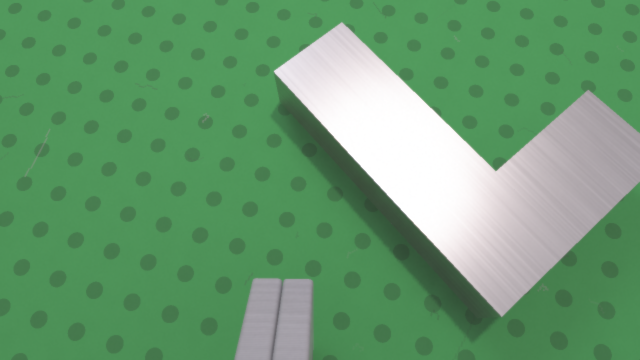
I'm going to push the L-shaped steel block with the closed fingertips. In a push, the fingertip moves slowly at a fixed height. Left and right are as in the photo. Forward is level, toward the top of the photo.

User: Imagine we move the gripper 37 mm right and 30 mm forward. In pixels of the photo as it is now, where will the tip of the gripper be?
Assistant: [432, 187]

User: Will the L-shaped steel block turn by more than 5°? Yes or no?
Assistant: No
